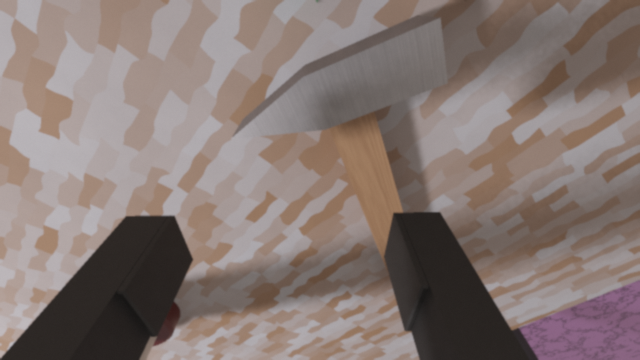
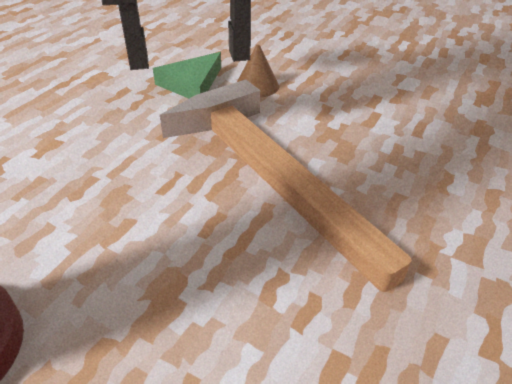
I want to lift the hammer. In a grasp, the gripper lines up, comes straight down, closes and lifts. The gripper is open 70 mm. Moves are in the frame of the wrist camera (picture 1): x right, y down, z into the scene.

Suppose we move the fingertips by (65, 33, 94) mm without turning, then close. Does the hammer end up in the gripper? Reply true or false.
false

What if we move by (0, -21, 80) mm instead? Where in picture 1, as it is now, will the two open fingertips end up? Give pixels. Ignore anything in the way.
(249, 178) and (355, 177)

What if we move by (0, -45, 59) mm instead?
(238, 136) and (361, 135)

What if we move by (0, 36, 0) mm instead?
(185, 341) and (387, 337)

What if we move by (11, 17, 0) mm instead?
(218, 286) and (420, 282)

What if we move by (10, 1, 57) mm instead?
(255, 218) and (379, 216)

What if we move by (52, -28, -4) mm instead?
(336, 155) and (546, 153)
